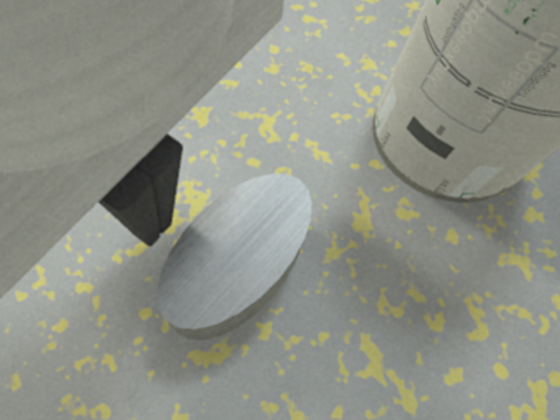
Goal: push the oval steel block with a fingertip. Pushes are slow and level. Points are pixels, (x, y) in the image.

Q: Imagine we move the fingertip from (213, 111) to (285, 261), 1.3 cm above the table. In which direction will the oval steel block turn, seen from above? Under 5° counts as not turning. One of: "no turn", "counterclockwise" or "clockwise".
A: clockwise
